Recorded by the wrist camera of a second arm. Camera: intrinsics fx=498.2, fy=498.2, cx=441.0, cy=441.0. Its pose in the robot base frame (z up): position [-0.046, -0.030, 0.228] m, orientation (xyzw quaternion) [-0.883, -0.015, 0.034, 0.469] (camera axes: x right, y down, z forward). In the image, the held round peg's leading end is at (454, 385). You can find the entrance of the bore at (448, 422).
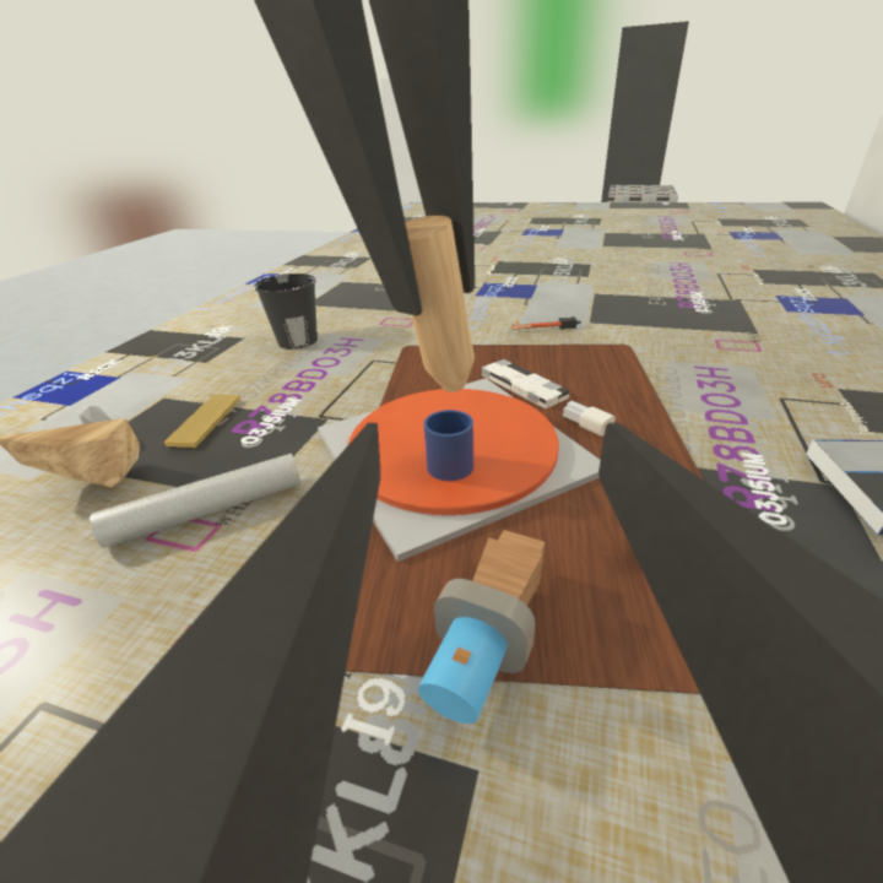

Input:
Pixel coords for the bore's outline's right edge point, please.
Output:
(470, 421)
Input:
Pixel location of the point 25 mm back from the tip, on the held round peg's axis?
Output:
(444, 338)
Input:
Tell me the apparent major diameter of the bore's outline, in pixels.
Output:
43
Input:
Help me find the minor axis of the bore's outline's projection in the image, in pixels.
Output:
23
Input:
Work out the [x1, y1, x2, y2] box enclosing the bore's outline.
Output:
[426, 411, 470, 434]
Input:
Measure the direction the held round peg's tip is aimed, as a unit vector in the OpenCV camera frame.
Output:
[0.19, 0.73, 0.66]
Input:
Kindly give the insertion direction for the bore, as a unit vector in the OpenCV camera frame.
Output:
[0.05, 0.83, 0.56]
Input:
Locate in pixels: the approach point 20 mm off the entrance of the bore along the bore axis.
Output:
(447, 390)
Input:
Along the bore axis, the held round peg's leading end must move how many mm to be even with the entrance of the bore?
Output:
41 mm
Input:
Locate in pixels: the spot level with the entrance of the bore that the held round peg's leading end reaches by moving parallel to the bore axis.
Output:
(456, 458)
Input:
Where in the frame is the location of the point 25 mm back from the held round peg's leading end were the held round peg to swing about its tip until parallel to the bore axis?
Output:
(452, 333)
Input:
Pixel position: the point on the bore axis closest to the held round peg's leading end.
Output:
(445, 354)
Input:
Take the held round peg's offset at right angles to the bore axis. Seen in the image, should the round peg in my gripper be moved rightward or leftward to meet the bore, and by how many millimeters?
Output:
Leftward, 4 mm
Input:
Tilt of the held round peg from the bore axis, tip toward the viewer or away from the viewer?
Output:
away
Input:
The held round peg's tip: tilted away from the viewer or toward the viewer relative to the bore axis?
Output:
away
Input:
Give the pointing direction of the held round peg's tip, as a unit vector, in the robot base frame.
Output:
[0.13, 0.15, -0.98]
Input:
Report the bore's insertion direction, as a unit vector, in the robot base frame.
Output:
[0.00, 0.00, -1.00]
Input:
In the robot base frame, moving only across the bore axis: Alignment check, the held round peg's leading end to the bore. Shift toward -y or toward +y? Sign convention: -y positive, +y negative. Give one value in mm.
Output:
-34
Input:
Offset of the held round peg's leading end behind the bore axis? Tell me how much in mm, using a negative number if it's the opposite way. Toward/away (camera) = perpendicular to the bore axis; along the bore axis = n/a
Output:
-34
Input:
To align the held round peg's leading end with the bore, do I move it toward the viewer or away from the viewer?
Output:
away
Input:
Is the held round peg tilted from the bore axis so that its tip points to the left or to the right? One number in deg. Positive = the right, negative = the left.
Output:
8
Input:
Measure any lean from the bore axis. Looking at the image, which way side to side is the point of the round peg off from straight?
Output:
Right
